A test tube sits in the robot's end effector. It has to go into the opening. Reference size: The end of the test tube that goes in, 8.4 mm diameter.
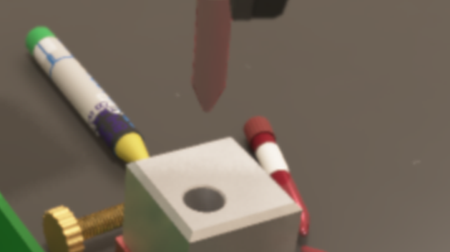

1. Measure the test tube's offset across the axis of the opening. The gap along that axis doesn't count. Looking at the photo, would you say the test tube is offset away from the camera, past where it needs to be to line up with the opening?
No

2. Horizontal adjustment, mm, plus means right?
1.9 mm

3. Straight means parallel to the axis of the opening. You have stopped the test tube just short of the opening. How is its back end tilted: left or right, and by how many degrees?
Left, 2°

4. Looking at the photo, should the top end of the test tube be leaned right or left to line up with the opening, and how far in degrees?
Right, 2°

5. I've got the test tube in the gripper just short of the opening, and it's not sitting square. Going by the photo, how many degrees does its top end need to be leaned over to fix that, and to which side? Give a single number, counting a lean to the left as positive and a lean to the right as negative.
-2°
